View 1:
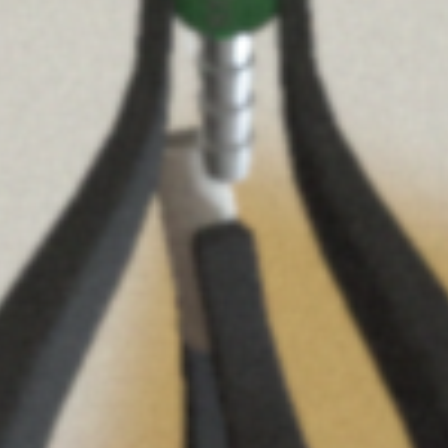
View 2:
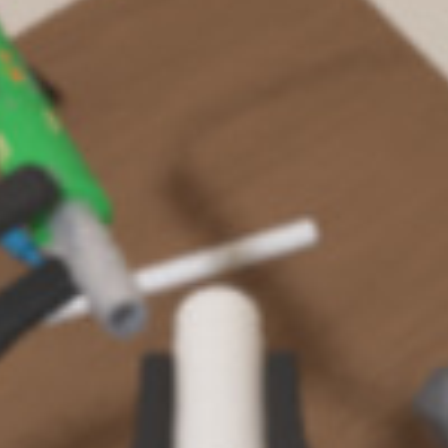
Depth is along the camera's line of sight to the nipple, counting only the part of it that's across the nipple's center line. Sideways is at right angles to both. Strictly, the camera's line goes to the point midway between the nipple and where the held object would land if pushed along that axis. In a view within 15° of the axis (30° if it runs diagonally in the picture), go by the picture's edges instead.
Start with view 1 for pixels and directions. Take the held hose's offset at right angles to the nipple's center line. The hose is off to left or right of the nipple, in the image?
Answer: Left

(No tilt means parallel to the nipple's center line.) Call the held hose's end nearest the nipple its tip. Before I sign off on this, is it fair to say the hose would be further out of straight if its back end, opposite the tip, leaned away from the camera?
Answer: No

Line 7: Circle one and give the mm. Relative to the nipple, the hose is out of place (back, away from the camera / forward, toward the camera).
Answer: Back, away from the camera, 11.4 mm

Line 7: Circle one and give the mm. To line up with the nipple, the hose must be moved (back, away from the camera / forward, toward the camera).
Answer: Forward, toward the camera, 11.4 mm

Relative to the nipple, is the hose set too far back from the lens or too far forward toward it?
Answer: Too far back from the lens, 11.4 mm.

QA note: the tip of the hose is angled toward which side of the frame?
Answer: Left

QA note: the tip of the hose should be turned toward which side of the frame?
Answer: Right
